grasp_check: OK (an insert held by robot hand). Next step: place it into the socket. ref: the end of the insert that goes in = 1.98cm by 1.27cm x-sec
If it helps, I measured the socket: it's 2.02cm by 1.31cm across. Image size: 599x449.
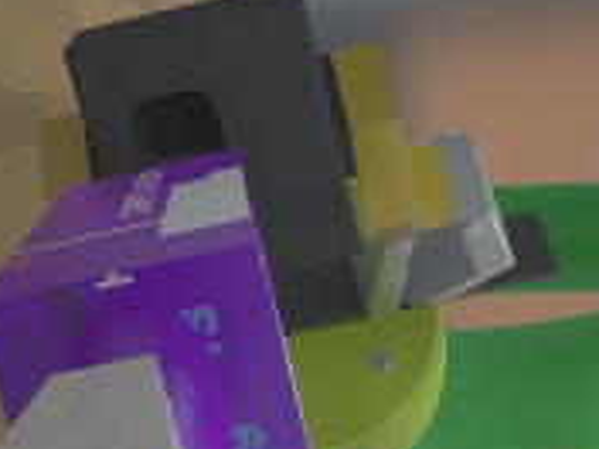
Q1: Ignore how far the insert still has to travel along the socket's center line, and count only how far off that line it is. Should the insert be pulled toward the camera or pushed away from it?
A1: pulled

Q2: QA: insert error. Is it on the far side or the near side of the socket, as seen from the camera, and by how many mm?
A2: Far side, 5 mm

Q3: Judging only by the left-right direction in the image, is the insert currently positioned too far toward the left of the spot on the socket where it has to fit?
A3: No
